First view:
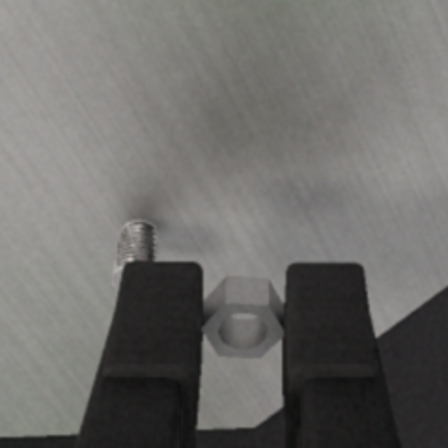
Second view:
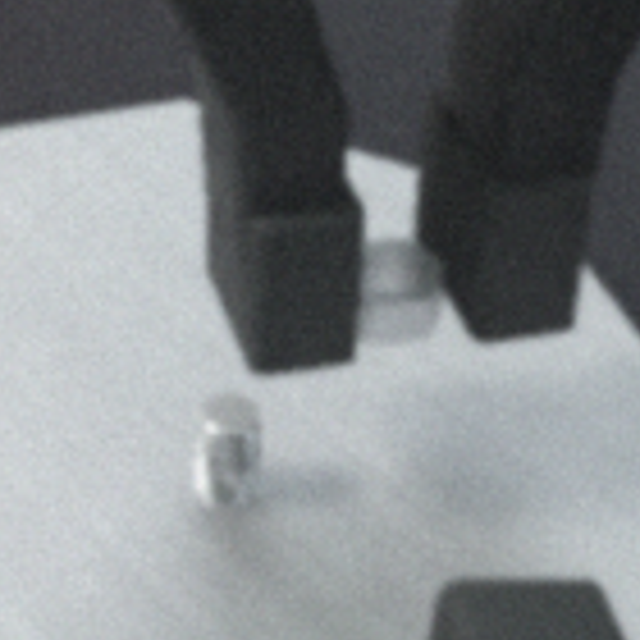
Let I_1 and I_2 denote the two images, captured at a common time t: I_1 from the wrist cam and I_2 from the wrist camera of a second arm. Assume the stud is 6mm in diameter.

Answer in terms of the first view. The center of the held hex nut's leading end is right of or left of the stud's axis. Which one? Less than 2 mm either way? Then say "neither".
Right

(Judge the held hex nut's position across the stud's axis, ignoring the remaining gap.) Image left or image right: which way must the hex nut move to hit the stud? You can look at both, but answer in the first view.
Image left

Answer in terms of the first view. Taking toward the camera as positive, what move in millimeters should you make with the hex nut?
-4.2 mm
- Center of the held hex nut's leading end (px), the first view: (244, 302)
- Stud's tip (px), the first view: (132, 281)
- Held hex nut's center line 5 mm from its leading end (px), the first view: (243, 330)
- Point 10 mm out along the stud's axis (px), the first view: (122, 336)
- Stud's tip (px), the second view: (230, 411)
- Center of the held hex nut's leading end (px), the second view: (385, 312)
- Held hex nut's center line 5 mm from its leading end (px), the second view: (388, 271)
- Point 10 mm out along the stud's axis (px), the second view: (232, 329)
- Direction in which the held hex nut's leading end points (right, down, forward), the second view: [0.04, 0.86, 0.50]
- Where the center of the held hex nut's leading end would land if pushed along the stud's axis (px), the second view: (381, 367)
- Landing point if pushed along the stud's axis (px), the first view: (245, 266)

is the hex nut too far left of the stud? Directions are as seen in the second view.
no

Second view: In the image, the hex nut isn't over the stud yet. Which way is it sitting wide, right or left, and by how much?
Right, 14.1 mm
